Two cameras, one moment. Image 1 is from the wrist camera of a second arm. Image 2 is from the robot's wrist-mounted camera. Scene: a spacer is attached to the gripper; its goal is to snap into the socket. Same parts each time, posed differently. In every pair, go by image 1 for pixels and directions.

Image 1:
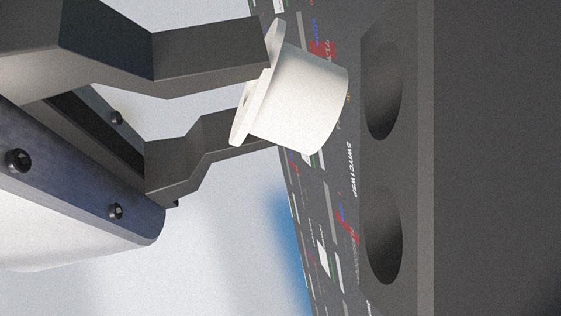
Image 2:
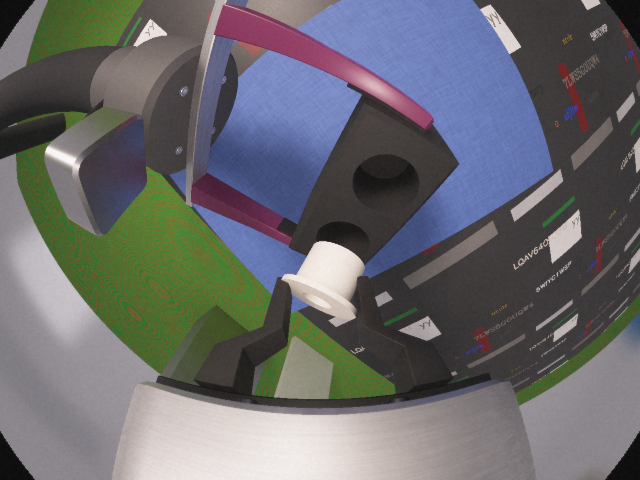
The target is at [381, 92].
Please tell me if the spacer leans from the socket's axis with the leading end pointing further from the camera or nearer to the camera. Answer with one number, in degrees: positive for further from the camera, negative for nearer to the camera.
+5
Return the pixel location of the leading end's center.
[323, 111]
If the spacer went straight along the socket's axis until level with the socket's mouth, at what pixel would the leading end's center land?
[384, 113]
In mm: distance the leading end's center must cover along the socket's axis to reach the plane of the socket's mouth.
16.4 mm

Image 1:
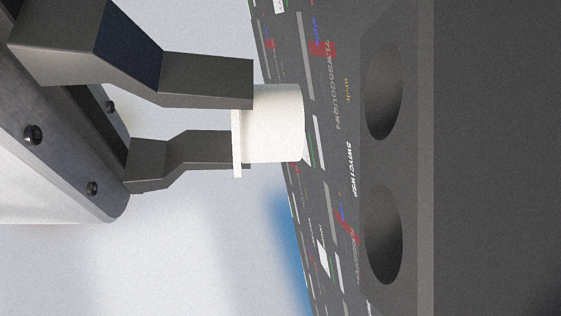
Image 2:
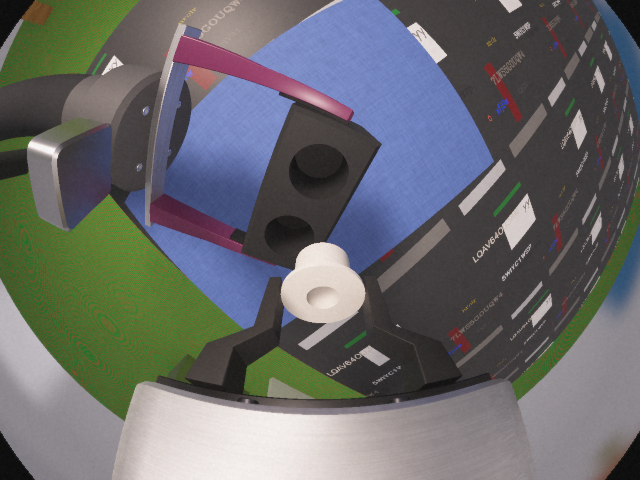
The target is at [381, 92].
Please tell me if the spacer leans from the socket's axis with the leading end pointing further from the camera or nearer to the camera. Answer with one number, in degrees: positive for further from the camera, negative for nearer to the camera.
+2
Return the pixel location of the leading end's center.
[297, 122]
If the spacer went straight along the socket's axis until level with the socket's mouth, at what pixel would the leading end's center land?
[361, 124]
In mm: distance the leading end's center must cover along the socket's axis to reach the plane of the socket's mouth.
20.6 mm

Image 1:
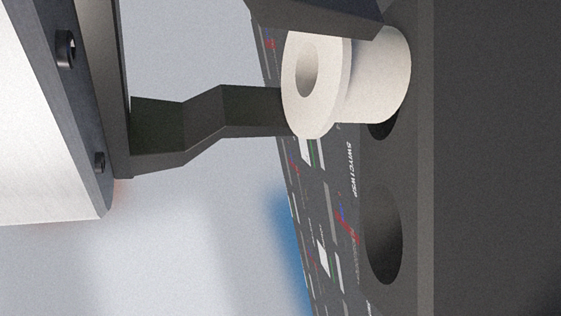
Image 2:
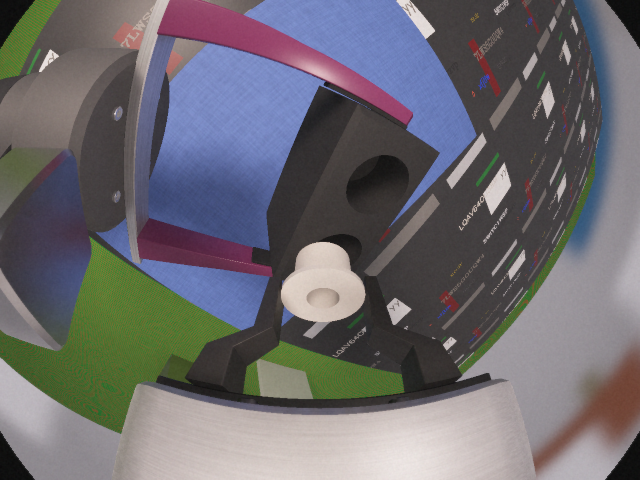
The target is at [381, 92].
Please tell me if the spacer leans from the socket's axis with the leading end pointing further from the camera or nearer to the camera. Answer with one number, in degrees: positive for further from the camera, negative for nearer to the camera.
+15
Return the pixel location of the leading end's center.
[377, 76]
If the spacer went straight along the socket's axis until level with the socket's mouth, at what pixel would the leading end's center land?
[390, 76]
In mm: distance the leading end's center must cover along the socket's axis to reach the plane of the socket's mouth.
3.3 mm
